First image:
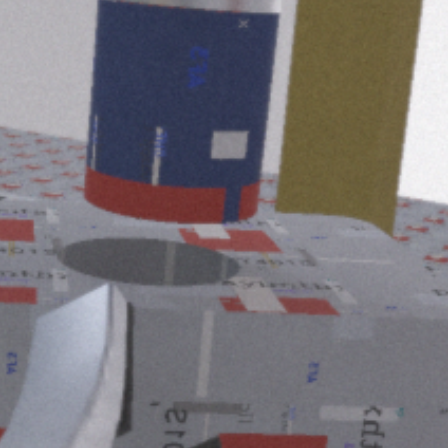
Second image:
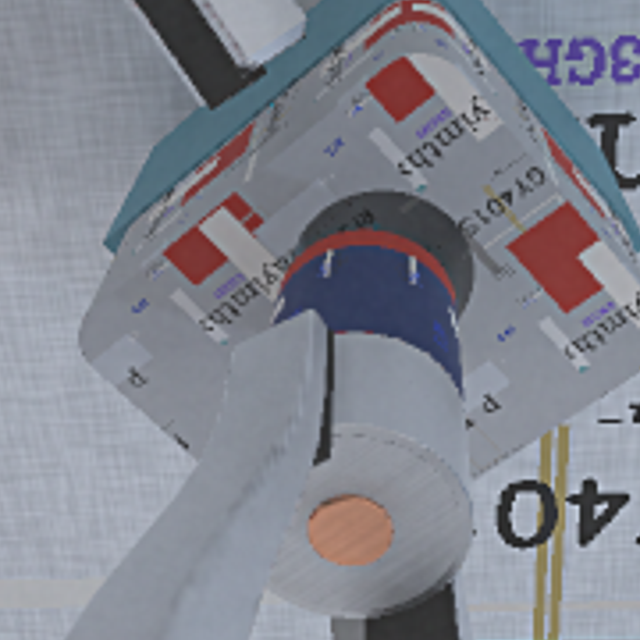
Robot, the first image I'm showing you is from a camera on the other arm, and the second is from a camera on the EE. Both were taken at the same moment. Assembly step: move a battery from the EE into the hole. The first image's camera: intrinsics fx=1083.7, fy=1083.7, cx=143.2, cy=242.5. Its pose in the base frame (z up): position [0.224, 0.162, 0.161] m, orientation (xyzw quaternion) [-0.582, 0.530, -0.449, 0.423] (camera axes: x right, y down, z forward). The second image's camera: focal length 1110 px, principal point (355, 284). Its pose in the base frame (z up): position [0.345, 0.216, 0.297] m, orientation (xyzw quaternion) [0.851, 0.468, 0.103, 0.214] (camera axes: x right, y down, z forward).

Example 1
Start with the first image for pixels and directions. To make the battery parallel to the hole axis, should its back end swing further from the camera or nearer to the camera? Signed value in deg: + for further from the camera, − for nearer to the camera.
1
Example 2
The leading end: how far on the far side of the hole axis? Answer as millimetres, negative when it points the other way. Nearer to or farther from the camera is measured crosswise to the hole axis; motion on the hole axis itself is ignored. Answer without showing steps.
-0.2
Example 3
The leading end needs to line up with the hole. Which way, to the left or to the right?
Left
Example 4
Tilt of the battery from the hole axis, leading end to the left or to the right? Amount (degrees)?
Left, 1 deg
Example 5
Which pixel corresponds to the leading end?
(170, 203)
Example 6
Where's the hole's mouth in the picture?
(148, 260)
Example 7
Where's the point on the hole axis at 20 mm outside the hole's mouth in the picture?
(156, 157)
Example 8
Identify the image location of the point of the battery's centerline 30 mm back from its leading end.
(185, 43)
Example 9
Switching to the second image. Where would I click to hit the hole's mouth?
(382, 275)
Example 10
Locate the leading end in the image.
(366, 311)
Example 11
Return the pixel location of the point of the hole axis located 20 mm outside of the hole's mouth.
(381, 327)
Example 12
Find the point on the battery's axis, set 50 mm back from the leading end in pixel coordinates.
(354, 477)
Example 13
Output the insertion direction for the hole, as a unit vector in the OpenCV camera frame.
[0.03, -0.46, 0.89]
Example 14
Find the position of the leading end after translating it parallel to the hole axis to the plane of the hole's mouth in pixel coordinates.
(367, 282)
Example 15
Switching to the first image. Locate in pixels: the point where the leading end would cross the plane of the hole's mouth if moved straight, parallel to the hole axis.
(165, 261)
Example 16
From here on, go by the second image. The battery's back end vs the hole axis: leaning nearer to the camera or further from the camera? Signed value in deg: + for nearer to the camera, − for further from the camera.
0
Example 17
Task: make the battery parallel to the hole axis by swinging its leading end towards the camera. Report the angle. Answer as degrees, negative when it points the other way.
0
